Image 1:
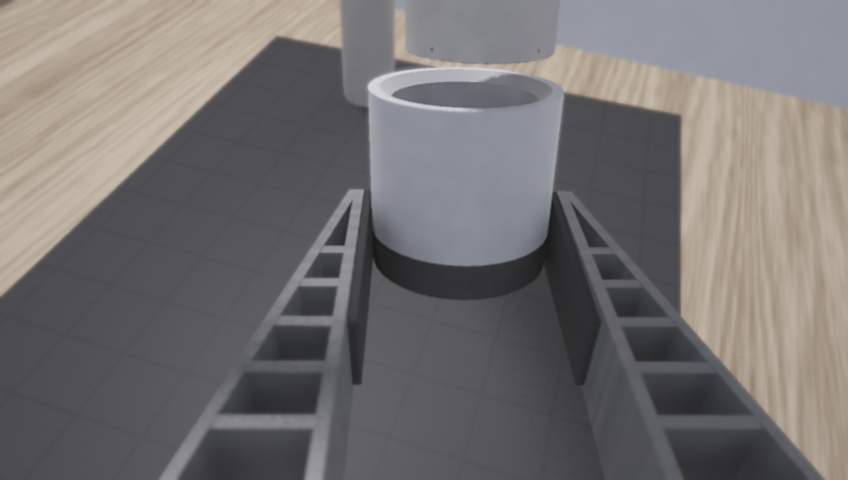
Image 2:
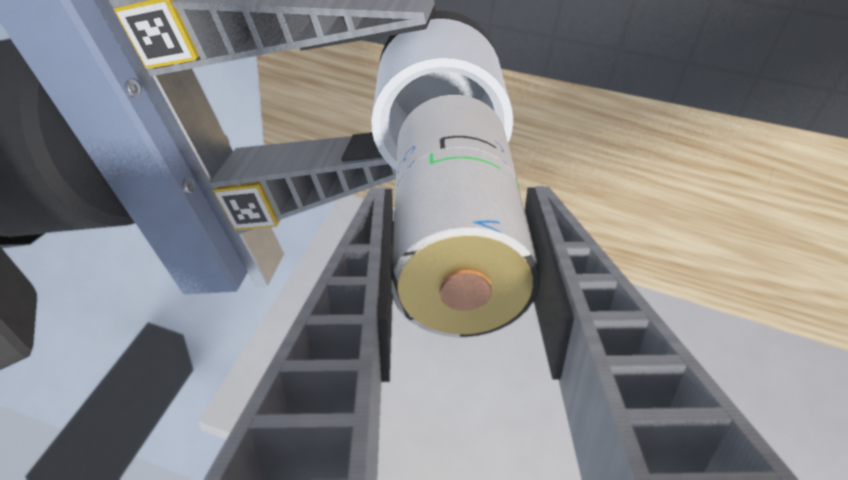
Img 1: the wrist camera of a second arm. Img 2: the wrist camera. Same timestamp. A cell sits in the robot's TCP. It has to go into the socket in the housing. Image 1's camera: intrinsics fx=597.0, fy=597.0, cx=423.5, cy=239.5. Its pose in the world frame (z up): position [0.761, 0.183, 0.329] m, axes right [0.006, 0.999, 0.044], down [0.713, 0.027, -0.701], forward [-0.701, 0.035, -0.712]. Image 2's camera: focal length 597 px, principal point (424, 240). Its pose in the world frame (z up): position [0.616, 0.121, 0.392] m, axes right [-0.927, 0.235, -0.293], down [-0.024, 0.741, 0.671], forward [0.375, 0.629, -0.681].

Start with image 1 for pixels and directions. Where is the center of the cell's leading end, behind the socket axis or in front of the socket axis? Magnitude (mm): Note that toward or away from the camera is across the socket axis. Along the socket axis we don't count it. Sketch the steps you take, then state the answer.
Image 1: tip at (479, 51), socket at (465, 86)
Image 2: tip at (451, 144), socket at (442, 126)
Let g be the gap along the axis, d the offset away from image 1's camera, and s the offset to the right in image 1
s ≈ 2.1 mm
In image 1 it looks 6.0 mm out along the axis: 0.98 g + 0.22 d = 6.0
In image 2 it looks 2.0 mm across the axis (right is positive): 1.0 d + 0.06 s = 2.0
Solving: g = 5.7 mm, d = 1.9 mm
Answer: behind, 1.9 mm
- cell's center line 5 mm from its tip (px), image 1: (480, 21)
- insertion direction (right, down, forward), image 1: [-0.01, 0.89, 0.45]
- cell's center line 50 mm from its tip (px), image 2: (465, 288)
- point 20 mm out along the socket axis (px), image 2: (445, 170)
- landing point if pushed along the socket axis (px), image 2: (450, 133)
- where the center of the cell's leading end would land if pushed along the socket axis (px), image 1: (477, 84)
